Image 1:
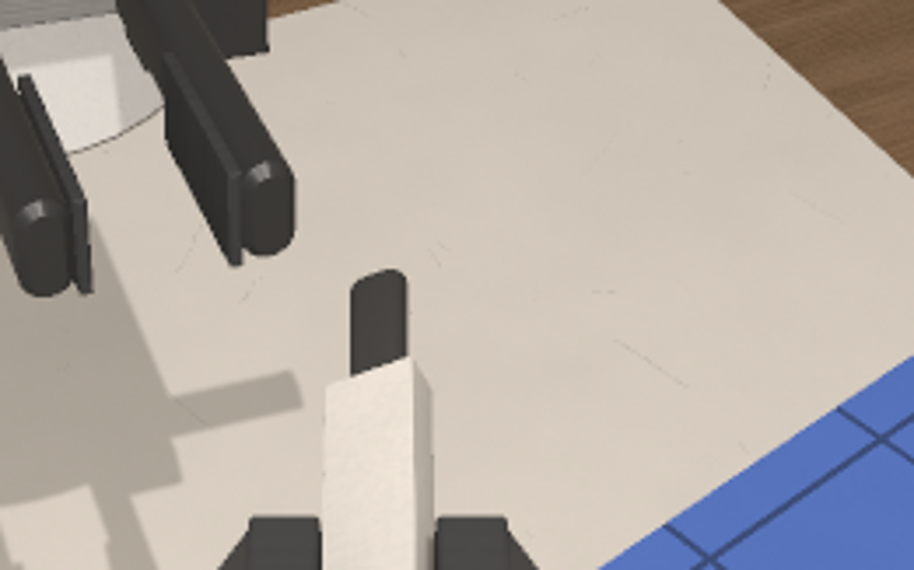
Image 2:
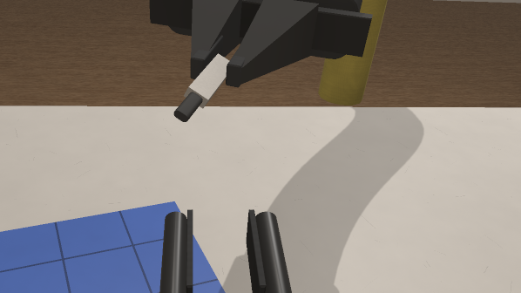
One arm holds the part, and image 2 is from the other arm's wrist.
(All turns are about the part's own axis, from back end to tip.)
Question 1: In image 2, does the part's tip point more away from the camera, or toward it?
Toward

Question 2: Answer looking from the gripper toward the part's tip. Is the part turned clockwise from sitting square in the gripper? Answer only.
No

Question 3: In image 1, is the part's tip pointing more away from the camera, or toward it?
Away
